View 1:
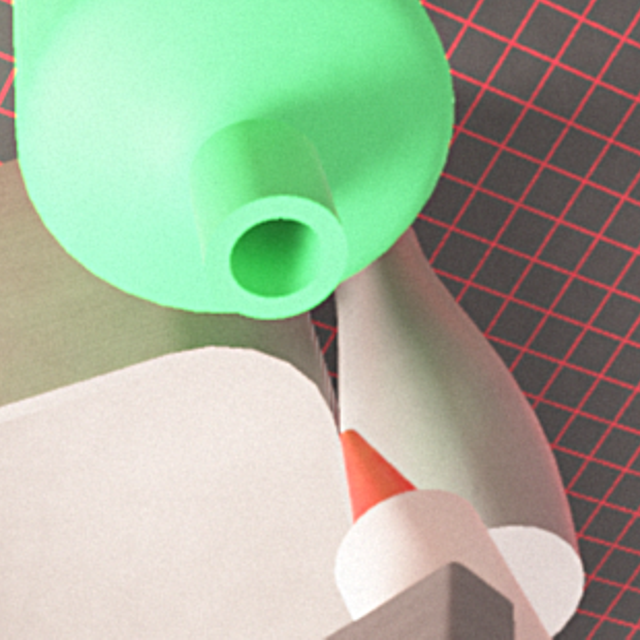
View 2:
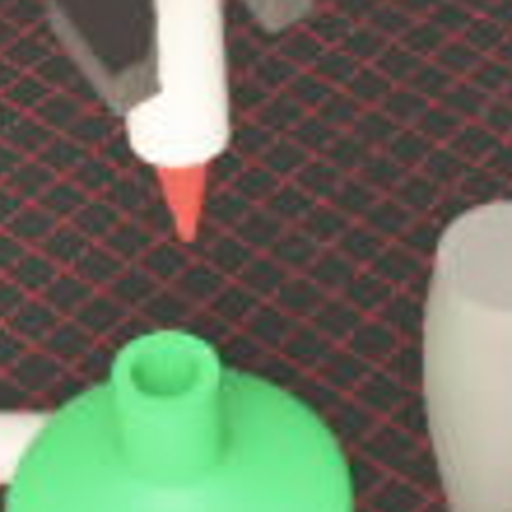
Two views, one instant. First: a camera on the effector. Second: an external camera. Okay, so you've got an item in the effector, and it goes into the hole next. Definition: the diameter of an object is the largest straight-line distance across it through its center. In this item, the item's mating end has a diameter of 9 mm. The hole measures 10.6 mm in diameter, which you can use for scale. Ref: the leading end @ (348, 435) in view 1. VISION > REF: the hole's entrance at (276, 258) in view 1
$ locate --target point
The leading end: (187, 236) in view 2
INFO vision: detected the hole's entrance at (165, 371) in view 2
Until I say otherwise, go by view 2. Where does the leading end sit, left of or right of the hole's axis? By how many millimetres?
5 mm right

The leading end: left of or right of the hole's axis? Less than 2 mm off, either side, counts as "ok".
right

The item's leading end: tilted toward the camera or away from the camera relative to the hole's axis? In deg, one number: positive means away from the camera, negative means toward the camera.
-8

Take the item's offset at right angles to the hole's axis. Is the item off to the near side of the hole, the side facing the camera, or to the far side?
far
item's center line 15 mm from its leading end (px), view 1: (398, 530)
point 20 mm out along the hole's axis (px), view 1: (305, 364)
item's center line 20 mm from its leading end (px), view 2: (178, 123)
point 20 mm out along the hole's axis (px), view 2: (156, 280)
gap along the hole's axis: 27 mm
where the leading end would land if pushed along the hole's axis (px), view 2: (198, 359)
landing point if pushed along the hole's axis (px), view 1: (306, 287)
